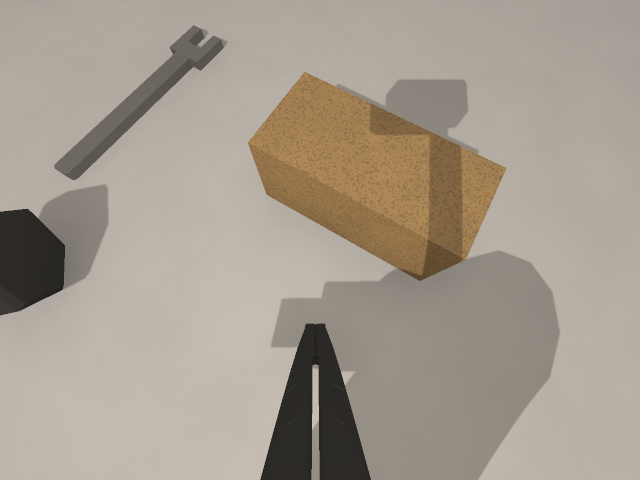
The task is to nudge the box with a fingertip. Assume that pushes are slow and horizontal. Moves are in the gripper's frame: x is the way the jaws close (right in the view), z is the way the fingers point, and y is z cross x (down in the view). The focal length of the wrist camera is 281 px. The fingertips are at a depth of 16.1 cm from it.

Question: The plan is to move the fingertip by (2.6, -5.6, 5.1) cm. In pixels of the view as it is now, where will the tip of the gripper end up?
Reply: (355, 207)

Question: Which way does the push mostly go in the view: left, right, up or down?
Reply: up

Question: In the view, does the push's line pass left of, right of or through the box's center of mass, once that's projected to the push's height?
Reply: Through it

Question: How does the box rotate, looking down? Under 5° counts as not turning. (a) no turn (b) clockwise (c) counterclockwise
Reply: a

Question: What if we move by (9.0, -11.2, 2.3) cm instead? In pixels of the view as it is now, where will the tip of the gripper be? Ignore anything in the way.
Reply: (499, 114)

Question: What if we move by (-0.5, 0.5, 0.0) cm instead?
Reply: (306, 335)
